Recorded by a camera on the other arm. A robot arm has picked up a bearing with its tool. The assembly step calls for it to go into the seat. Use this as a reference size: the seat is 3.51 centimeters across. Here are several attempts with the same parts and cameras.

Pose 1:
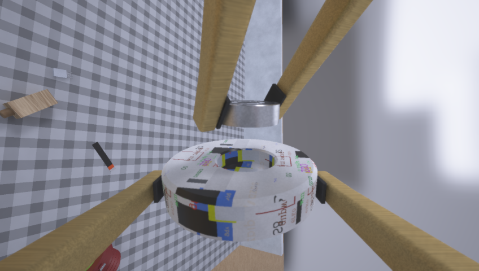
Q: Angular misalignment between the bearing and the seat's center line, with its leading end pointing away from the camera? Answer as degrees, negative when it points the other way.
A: -1.4
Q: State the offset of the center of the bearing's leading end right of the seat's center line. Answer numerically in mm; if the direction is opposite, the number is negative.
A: 1
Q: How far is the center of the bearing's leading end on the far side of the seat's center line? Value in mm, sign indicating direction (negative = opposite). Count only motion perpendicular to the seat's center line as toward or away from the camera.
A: -2
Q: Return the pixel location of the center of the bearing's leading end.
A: (247, 121)
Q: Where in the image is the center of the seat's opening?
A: (246, 158)
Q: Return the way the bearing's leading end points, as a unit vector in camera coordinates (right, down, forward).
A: [-0.02, 0.97, 0.24]
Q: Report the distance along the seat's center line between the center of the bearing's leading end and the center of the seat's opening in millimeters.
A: 23 mm

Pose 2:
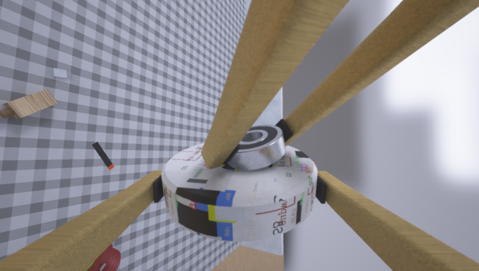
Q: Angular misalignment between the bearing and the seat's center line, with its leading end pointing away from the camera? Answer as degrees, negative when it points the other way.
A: 7.6
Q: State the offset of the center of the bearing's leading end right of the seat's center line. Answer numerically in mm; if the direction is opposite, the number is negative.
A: 6
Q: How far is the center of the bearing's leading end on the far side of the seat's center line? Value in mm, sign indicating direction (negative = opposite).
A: -3
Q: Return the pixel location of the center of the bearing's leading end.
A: (255, 152)
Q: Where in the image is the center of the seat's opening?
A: (246, 158)
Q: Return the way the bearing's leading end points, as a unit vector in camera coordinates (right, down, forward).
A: [0.24, 0.90, 0.37]
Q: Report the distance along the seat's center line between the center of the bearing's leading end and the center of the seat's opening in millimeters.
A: 4 mm

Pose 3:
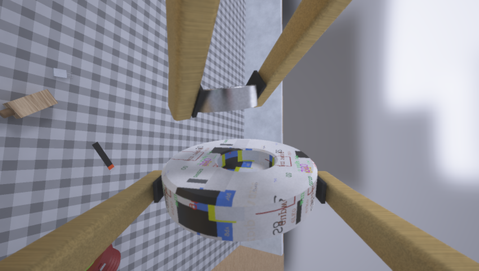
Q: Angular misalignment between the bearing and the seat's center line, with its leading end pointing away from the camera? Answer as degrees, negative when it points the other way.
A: -0.9
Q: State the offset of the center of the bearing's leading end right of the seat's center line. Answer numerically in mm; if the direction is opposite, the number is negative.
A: -11
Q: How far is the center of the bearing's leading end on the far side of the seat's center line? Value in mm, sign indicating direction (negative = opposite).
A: -2
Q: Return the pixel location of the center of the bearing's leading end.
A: (226, 107)
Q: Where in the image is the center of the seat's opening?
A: (246, 158)
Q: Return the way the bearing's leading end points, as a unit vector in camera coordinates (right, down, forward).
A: [0.09, 0.96, 0.25]
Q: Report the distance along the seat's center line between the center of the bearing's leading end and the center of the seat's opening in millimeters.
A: 31 mm

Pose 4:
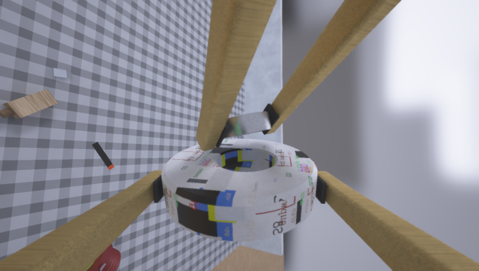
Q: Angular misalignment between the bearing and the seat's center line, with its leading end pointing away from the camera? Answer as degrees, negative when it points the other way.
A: -16.2
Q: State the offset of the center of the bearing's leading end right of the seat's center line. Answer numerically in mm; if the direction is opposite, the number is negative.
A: -1
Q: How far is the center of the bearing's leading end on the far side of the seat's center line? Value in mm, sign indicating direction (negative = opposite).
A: 8
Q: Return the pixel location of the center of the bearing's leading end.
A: (244, 134)
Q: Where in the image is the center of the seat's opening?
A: (246, 158)
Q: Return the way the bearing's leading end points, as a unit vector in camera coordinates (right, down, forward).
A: [0.20, 0.98, -0.02]
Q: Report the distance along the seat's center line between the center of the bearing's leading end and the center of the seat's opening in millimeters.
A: 13 mm

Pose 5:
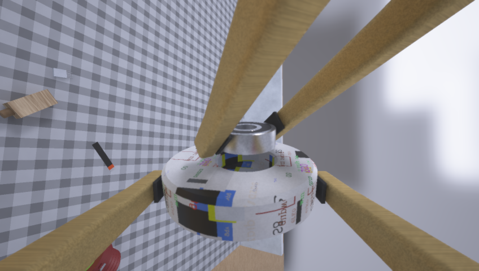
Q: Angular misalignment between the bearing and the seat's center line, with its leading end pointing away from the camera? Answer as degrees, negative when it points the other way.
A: 0.0
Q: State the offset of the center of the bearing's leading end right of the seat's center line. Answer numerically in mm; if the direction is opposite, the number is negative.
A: 0
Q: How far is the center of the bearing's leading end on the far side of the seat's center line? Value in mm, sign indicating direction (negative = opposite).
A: 0
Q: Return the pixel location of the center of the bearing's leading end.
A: (245, 144)
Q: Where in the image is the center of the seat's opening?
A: (246, 158)
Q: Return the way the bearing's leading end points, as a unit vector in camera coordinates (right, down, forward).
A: [0.02, 0.96, 0.27]
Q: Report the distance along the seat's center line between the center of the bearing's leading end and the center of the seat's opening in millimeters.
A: 9 mm

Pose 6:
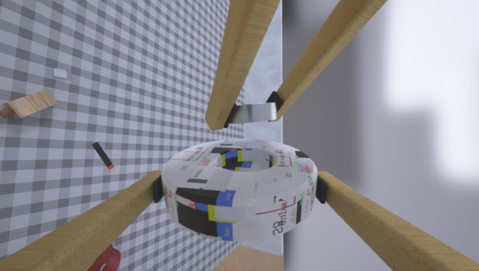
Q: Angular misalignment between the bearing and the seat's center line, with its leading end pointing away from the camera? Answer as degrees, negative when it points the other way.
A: -7.2
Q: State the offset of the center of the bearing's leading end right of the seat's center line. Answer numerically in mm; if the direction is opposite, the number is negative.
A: 3
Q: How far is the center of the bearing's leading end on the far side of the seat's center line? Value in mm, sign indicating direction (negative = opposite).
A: 17
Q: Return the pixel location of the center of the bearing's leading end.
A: (250, 120)
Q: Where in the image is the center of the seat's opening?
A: (246, 158)
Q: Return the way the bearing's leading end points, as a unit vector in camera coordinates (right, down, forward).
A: [0.08, 0.99, 0.14]
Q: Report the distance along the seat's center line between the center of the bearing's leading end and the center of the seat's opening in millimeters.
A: 19 mm

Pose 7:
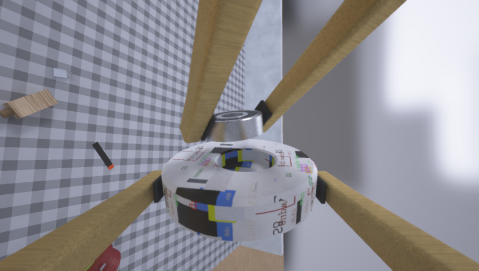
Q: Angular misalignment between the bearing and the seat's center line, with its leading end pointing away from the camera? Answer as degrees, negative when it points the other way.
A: 0.8
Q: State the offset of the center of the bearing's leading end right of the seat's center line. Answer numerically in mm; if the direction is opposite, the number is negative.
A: -7
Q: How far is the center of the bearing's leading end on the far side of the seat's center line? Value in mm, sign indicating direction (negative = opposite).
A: 1
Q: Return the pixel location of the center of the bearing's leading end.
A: (234, 132)
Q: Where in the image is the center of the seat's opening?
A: (246, 158)
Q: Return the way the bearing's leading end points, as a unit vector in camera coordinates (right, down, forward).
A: [0.10, 0.96, 0.28]
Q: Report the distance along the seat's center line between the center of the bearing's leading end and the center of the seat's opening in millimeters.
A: 16 mm

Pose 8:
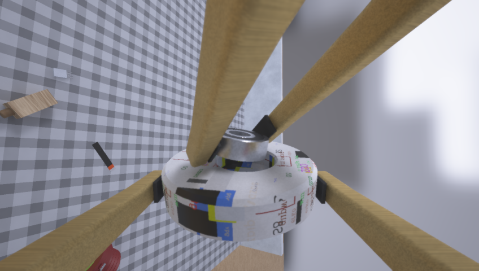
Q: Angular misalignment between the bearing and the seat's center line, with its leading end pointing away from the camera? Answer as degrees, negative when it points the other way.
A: -3.5
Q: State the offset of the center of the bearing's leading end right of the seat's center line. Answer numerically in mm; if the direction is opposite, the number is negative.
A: -5
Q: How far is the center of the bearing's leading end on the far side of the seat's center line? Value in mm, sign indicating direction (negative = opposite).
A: -2
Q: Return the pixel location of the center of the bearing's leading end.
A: (236, 150)
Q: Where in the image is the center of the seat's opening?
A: (246, 158)
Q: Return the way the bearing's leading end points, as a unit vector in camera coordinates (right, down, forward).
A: [-0.16, 0.96, 0.21]
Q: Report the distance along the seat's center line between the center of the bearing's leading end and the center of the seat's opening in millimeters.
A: 5 mm
